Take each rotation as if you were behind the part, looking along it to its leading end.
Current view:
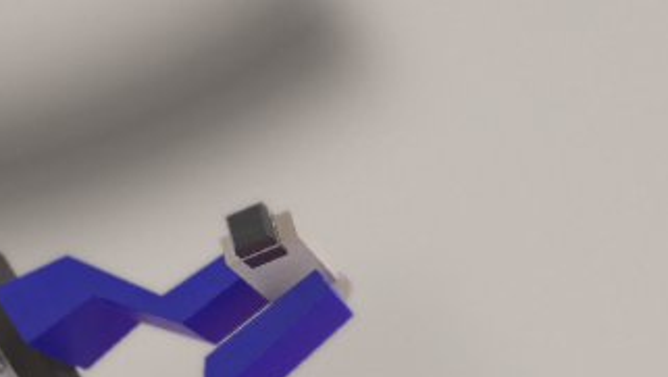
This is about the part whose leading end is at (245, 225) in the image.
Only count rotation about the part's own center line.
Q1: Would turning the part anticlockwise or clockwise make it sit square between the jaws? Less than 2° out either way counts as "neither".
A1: clockwise
